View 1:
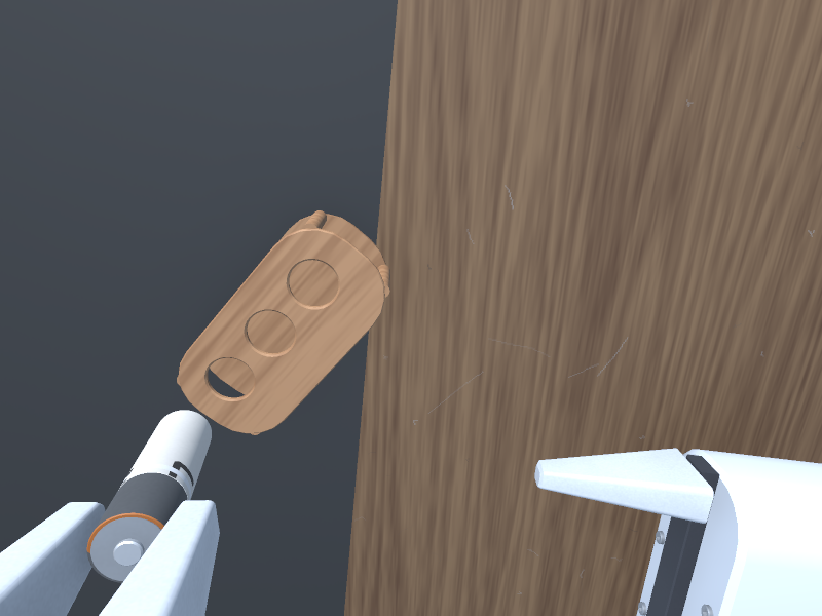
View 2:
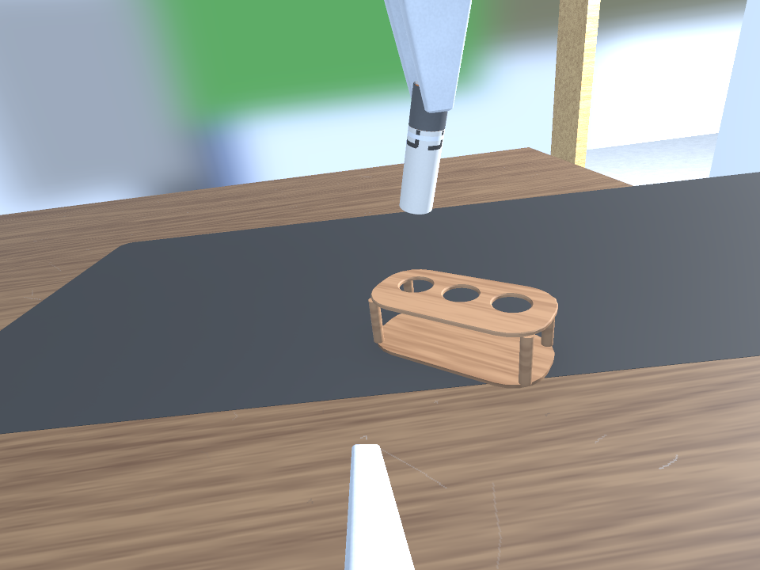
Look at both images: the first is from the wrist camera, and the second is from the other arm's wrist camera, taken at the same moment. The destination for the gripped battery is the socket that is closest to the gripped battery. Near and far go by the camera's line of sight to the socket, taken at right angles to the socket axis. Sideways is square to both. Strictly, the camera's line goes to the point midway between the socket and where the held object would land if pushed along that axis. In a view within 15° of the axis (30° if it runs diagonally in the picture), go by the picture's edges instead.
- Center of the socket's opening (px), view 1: [230, 379]
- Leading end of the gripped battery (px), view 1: [184, 434]
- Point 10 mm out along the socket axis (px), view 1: [220, 394]
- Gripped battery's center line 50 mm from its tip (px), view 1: [129, 550]
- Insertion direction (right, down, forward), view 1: [-0.03, -0.35, 0.94]
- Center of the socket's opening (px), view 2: [415, 284]
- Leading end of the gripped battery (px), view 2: [415, 207]
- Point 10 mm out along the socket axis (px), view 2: [414, 264]
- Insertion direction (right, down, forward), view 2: [0.11, 0.89, 0.43]
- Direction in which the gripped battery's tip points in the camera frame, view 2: [-0.08, 0.81, 0.58]
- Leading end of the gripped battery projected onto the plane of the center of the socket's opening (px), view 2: [421, 282]
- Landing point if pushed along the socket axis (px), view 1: [224, 372]

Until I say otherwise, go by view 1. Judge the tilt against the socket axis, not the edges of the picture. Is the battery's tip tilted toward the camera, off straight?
No.

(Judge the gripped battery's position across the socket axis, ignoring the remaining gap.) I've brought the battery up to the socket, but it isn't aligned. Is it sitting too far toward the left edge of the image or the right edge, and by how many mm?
The left edge, 2.8 mm

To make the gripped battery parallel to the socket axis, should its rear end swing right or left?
Left

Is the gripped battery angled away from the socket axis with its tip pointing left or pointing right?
Left

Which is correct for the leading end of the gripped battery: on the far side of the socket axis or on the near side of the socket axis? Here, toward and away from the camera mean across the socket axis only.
Near side

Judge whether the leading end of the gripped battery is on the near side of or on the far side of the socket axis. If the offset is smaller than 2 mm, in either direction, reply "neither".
neither
